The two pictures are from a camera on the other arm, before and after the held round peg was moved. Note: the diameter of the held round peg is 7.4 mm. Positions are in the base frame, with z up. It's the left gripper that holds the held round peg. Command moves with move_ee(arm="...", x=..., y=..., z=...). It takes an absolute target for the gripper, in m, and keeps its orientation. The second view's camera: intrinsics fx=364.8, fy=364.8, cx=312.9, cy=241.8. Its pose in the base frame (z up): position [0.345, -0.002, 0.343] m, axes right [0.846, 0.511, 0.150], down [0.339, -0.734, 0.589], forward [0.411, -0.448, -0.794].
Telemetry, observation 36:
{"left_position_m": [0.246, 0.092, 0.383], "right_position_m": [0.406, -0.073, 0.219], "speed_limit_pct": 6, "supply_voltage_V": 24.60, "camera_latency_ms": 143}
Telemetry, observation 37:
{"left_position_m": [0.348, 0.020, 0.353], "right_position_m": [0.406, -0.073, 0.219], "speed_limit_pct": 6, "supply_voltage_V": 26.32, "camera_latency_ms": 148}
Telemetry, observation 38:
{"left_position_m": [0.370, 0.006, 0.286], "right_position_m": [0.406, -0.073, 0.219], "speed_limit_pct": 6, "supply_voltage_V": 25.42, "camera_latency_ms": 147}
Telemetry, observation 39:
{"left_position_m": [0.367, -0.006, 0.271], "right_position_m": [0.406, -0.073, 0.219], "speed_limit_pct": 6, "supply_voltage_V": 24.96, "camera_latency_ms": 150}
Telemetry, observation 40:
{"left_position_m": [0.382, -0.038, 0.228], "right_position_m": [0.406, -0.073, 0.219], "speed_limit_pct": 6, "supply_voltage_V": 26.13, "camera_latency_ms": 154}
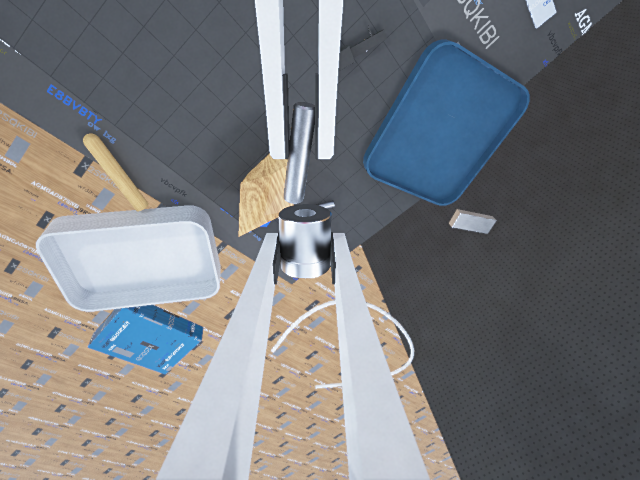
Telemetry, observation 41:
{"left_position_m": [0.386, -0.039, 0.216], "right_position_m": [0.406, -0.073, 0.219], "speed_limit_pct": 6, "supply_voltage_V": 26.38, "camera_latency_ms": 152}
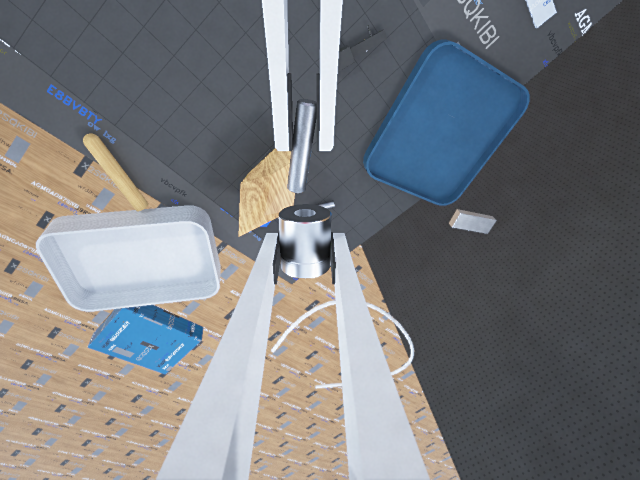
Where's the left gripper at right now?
[0.386, -0.039, 0.216]
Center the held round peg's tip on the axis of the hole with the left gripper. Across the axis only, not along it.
move_ee(arm="left", x=0.388, y=-0.037, z=0.221)
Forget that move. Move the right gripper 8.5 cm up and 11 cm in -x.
move_ee(arm="right", x=0.296, y=-0.073, z=0.304)
